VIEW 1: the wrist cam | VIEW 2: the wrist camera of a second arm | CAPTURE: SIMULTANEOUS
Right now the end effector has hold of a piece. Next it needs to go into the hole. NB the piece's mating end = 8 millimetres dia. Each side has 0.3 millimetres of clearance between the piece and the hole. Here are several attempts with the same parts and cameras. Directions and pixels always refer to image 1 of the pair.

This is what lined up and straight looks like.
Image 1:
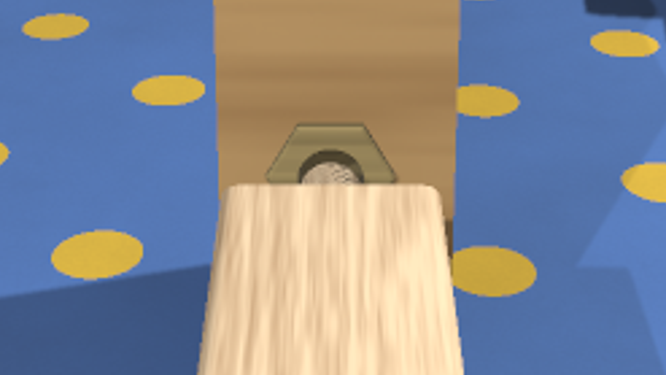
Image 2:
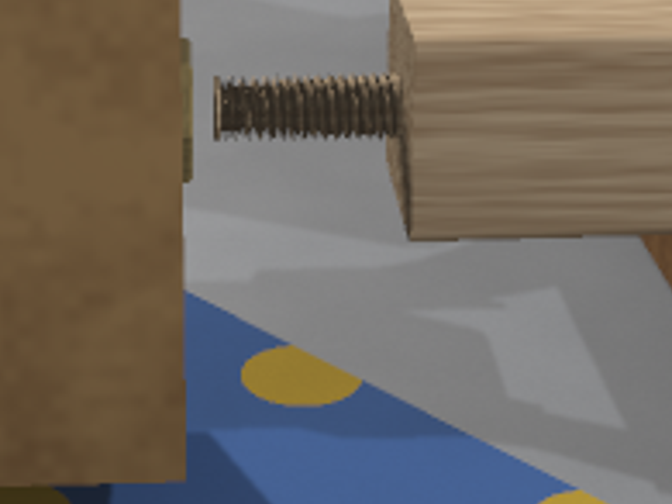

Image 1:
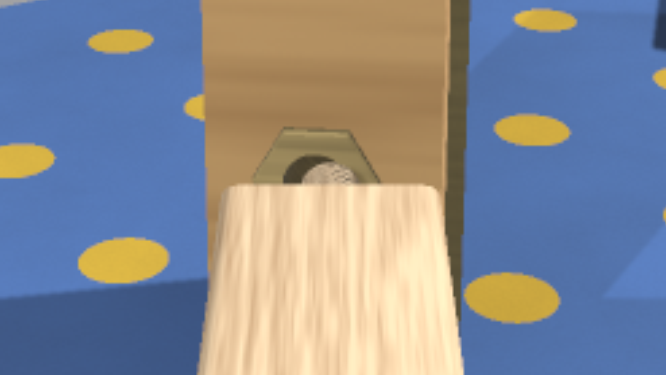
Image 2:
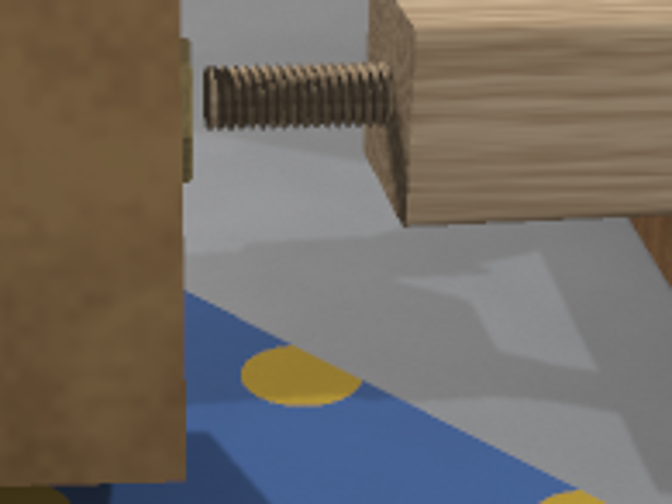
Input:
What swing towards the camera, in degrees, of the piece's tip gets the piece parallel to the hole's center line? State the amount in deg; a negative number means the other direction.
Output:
0

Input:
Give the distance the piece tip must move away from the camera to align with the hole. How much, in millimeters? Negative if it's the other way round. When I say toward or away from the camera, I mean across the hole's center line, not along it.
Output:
0.9

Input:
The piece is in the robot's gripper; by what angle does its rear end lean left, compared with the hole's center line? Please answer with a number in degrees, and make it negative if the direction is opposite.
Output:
-6

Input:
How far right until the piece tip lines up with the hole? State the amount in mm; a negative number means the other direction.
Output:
-2.0

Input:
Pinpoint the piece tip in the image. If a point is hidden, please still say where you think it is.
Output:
(330,188)

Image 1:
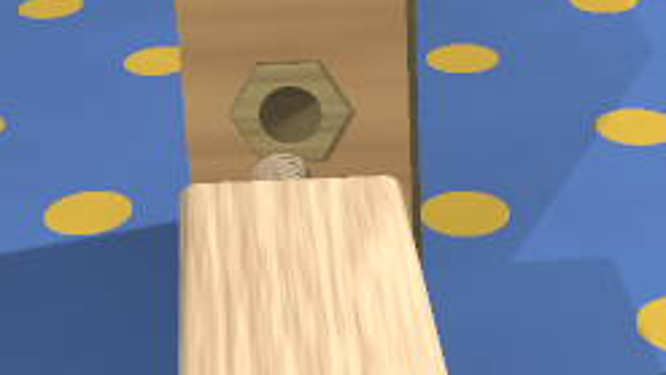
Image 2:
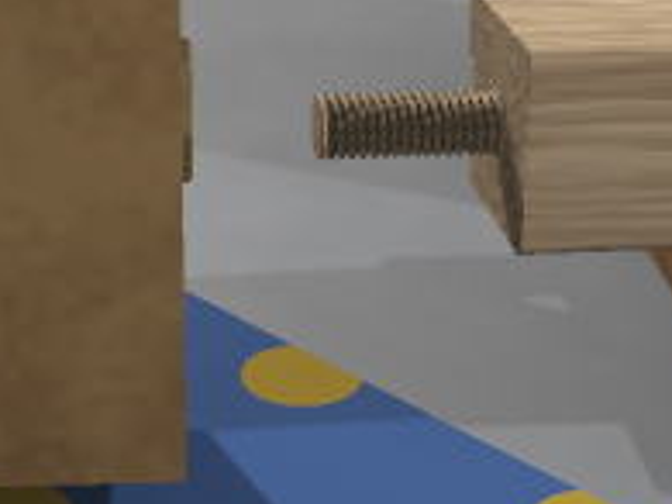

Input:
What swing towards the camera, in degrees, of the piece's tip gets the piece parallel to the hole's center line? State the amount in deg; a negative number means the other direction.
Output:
-1

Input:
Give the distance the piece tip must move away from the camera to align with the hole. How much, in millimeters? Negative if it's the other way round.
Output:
-2.2

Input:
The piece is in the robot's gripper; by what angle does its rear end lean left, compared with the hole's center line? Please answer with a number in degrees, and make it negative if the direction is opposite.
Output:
-5

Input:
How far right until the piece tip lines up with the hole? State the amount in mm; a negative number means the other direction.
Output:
0.7

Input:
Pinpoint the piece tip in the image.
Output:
(281,180)

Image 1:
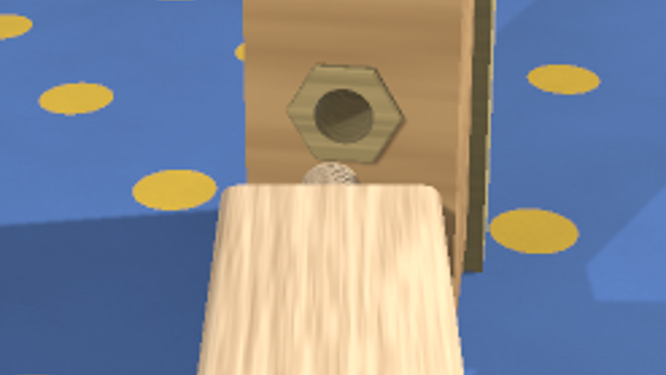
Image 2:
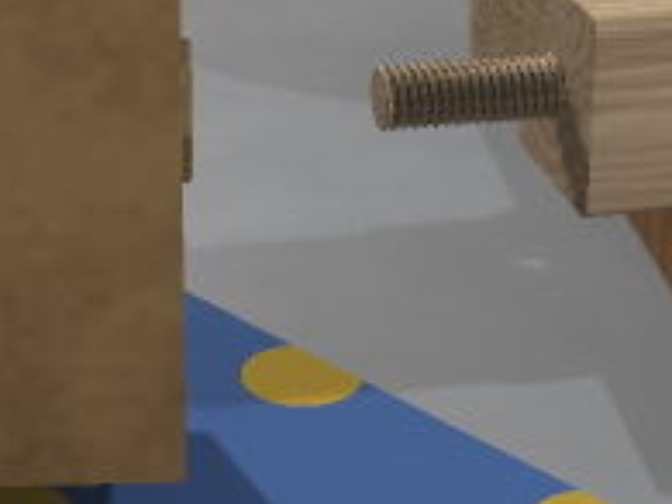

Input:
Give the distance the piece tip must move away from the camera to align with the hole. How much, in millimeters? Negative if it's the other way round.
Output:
0.8

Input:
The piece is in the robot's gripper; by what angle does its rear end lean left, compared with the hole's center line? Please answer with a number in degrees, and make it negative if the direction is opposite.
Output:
-8

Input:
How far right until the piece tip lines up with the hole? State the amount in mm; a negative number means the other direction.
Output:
-1.2

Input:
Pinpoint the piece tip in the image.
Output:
(330,188)
